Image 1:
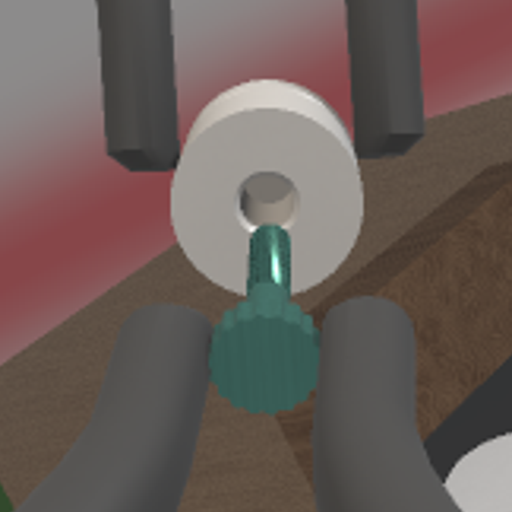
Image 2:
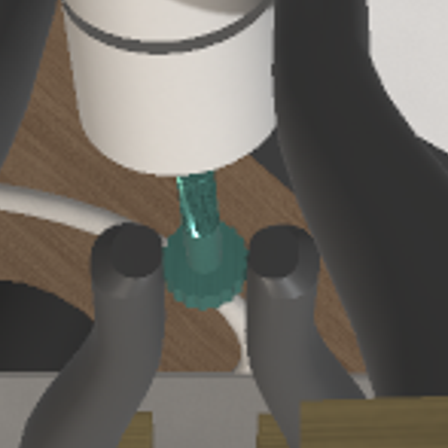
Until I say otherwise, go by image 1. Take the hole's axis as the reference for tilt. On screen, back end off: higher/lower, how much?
Lower, 13.3°
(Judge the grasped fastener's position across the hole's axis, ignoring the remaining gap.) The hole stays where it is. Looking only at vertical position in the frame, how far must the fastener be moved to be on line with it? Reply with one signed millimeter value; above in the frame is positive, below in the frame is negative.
+1.4 mm
